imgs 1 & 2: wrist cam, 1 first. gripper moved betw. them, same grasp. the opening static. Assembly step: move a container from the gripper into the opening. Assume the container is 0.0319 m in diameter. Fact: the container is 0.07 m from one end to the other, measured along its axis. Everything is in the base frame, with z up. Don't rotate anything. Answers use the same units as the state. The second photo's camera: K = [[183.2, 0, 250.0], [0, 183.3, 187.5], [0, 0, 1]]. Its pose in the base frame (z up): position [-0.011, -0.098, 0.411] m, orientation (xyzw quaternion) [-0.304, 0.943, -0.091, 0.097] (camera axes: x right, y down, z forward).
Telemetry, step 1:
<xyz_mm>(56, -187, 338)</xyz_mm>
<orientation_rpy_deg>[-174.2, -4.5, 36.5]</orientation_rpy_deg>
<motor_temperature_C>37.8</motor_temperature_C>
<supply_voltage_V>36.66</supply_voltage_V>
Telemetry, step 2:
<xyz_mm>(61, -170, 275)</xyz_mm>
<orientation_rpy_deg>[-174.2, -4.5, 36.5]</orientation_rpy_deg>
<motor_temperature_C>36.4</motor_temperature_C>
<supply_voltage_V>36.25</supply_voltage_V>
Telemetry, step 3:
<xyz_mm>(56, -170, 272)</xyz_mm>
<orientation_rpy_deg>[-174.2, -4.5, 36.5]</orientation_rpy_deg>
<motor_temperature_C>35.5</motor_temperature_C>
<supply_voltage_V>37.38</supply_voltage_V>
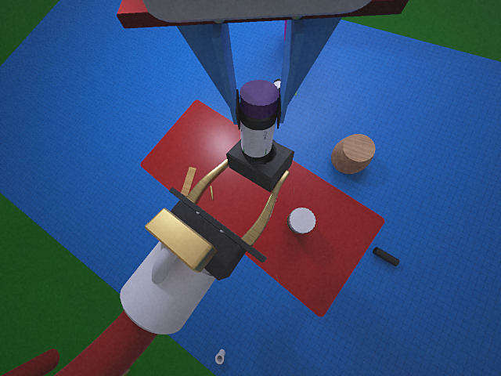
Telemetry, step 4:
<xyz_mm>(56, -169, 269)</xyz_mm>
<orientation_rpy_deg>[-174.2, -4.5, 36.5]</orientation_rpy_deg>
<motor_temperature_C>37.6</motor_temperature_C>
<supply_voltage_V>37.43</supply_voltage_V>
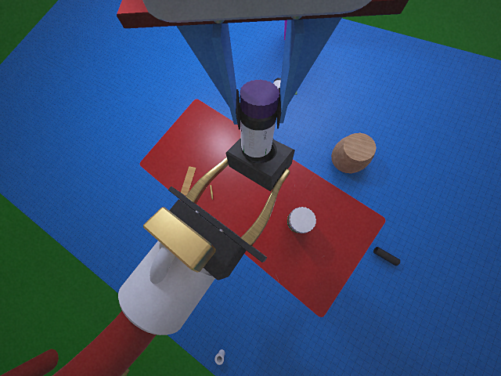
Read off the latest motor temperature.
37.6 C
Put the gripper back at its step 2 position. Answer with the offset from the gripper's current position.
(5, -1, 6)
